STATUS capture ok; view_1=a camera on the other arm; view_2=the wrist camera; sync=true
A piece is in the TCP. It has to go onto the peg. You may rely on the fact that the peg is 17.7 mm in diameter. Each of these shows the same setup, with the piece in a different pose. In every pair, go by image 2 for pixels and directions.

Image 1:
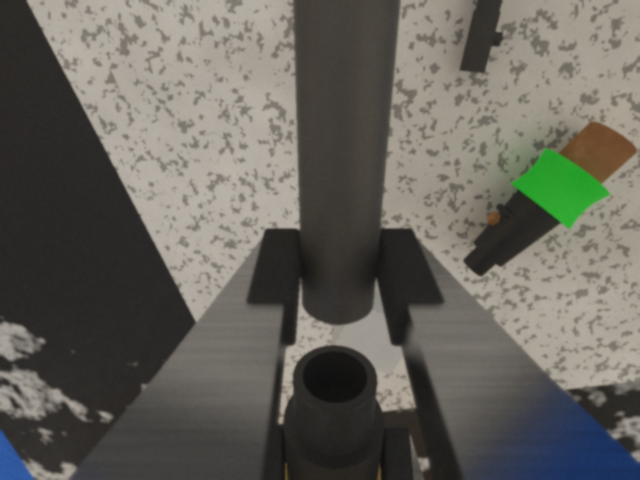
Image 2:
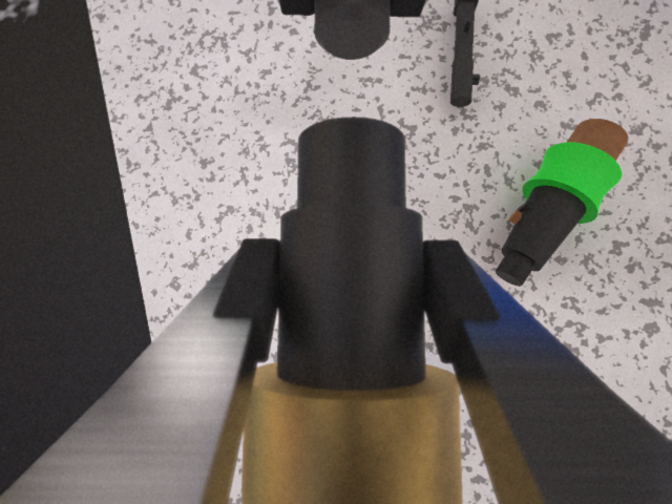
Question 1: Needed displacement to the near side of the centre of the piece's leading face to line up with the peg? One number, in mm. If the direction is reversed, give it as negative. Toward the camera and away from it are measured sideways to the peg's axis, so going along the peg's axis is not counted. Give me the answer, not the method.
+0.2

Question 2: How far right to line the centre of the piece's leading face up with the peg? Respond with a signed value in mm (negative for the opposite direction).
+0.1
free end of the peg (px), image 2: (351, 41)

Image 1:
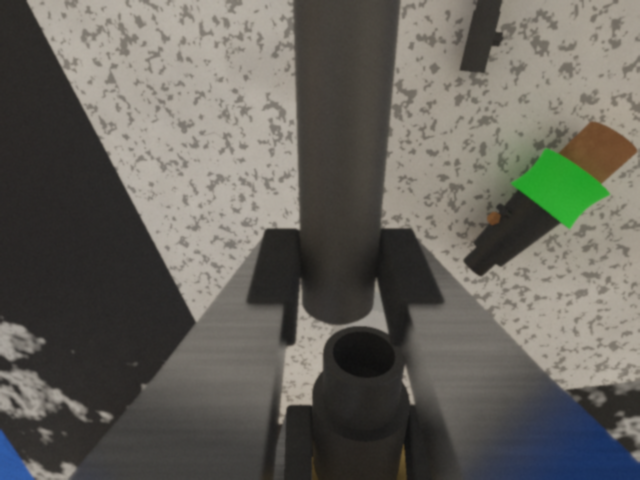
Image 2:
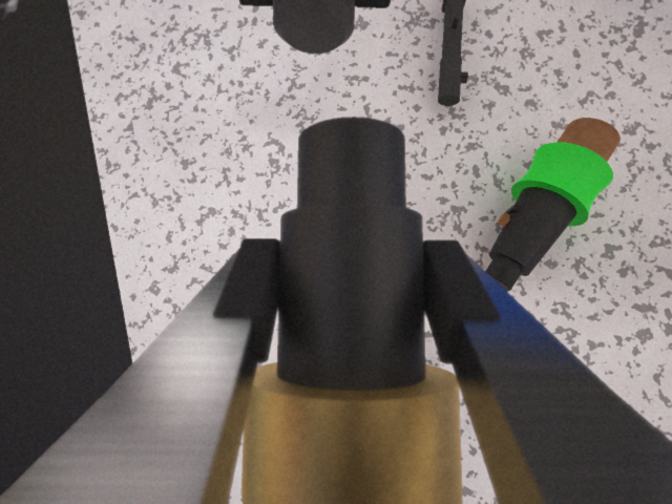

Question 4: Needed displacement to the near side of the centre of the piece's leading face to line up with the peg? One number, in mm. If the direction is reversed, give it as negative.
+6.0

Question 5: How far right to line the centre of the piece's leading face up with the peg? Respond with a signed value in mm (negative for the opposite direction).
-8.5
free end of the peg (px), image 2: (313, 33)

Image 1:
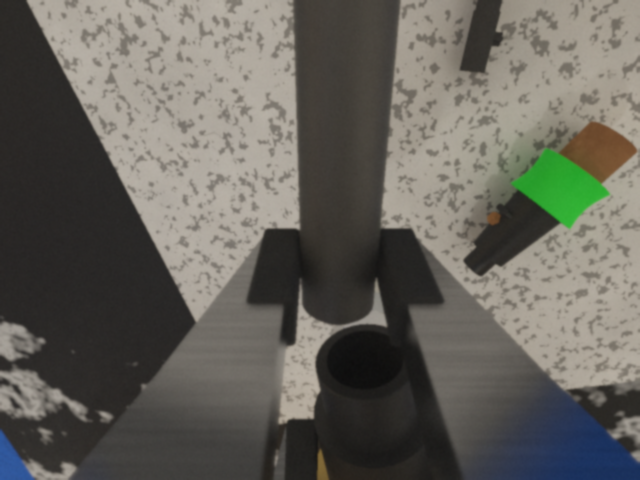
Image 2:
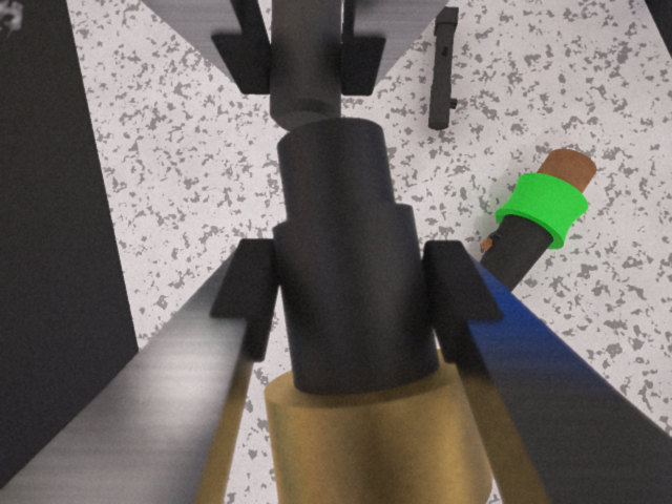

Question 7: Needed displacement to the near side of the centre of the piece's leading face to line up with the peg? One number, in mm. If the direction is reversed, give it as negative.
-9.2

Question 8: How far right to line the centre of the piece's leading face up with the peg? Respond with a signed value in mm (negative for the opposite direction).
-5.9
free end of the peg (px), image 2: (305, 123)

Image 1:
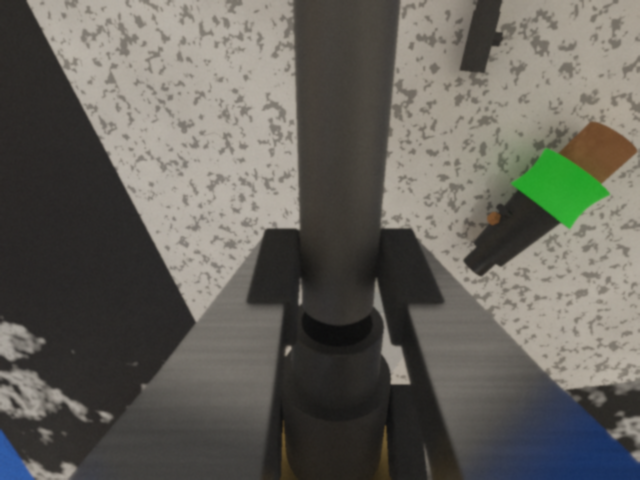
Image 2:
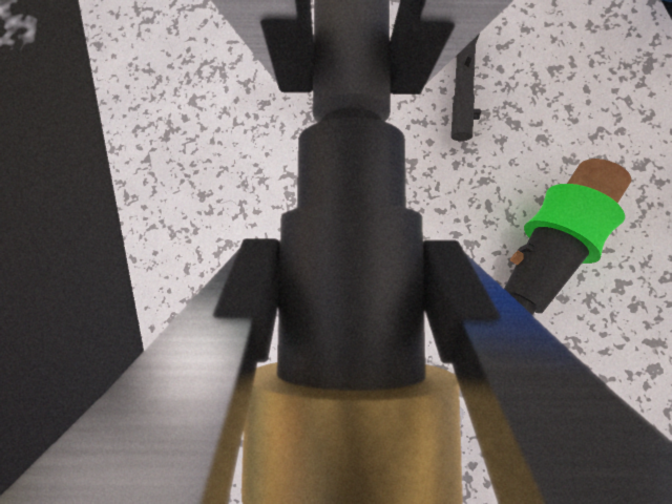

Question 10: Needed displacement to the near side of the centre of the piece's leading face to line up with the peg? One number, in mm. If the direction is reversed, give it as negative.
0.0

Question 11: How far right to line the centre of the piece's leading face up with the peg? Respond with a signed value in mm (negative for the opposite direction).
0.0
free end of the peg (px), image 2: (351, 122)

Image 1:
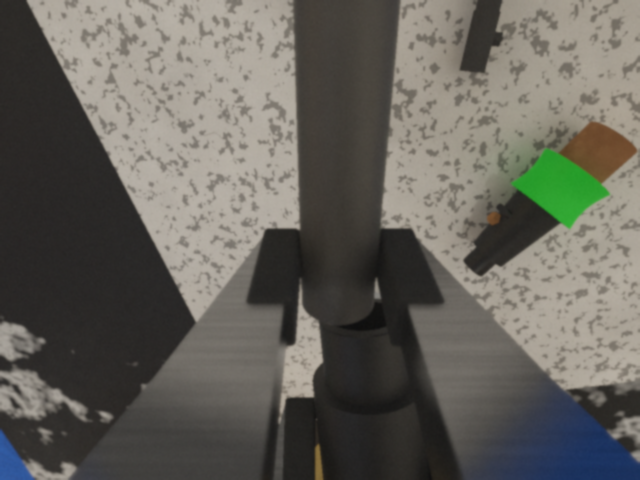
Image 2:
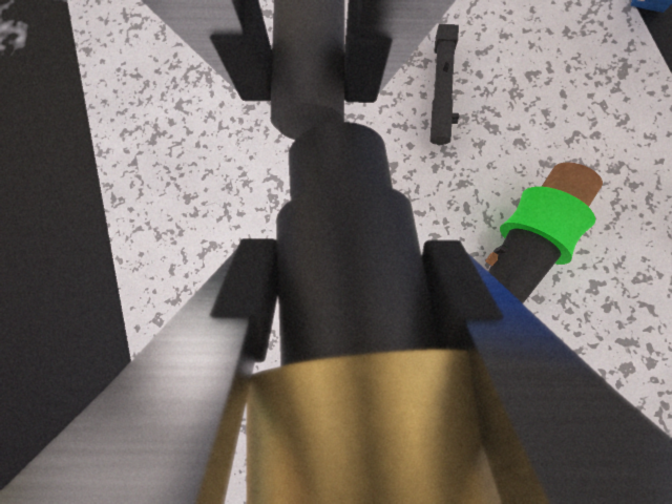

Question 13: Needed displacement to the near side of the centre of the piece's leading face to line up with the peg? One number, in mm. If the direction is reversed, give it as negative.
+2.9

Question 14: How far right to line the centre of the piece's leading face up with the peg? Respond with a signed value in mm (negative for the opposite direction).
-7.2
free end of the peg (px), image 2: (307, 129)

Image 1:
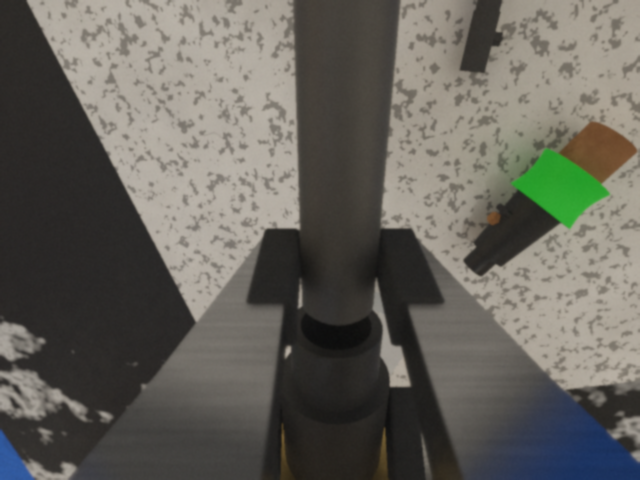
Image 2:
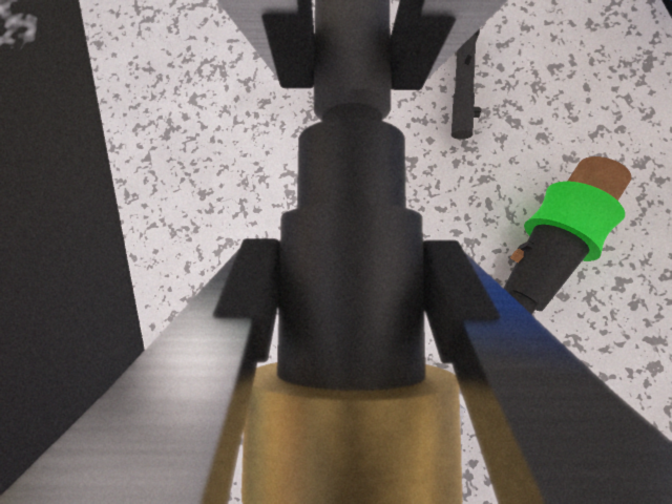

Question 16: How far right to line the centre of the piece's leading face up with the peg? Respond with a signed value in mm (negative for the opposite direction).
+0.2
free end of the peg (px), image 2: (352, 118)
